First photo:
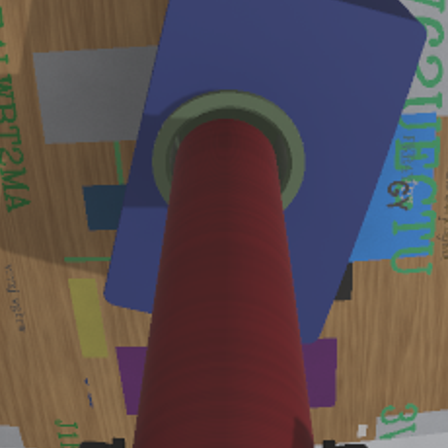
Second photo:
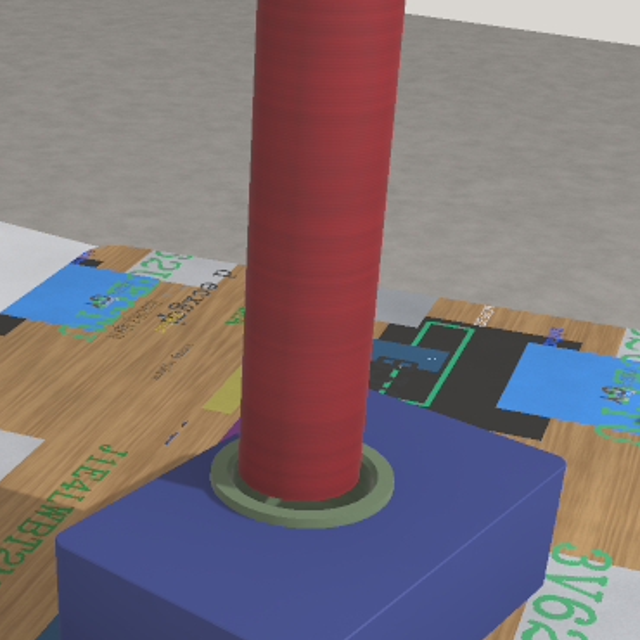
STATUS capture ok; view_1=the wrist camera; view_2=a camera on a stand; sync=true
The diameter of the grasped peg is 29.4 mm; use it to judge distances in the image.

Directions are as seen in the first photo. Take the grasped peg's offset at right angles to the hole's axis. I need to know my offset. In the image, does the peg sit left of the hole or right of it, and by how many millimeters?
Left of it, 0.8 mm

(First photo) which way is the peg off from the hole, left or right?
left

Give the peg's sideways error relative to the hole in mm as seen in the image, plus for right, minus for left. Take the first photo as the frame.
-0.8 mm
